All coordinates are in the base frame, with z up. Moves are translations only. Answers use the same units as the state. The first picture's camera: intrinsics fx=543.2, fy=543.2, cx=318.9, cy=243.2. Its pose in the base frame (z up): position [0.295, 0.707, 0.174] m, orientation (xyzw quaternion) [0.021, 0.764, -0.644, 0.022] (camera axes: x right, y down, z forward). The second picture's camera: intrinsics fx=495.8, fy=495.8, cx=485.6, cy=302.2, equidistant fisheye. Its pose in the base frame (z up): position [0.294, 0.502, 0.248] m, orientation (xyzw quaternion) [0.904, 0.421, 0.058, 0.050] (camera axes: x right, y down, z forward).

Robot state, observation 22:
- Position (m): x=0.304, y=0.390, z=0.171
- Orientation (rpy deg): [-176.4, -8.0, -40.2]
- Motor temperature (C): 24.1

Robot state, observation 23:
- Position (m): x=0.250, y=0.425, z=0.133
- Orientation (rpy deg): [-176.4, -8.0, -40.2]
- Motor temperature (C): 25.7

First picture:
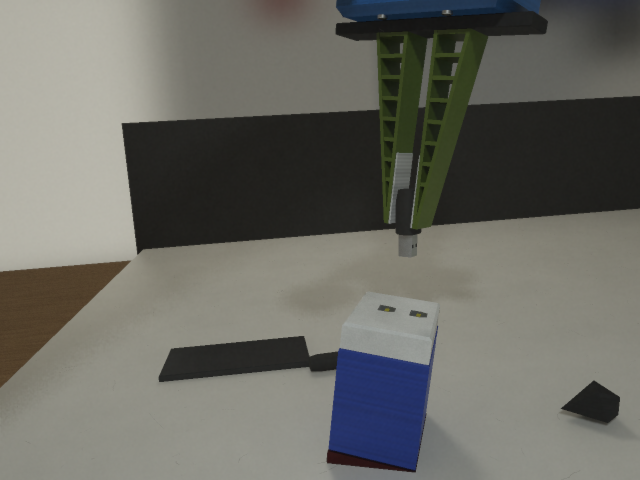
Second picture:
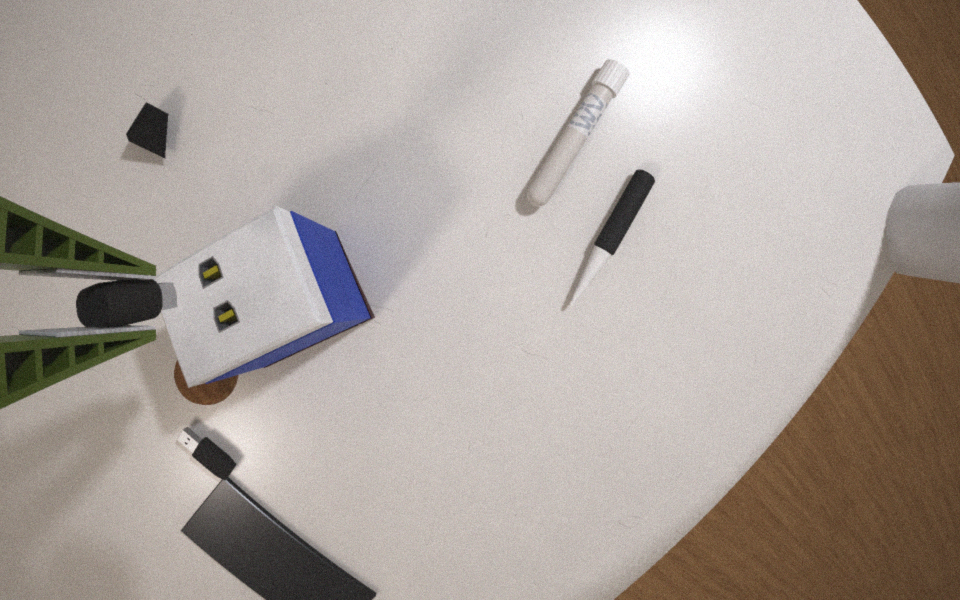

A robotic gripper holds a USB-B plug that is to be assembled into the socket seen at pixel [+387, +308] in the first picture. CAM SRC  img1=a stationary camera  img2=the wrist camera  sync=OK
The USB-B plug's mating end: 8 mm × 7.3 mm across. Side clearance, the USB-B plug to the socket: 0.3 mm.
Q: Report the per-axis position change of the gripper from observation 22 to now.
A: x=-0.054, y=0.035, z=-0.038

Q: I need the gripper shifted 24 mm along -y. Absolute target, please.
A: x=0.250, y=0.401, z=0.133

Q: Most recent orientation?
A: [-176.4, -8.0, -40.2]
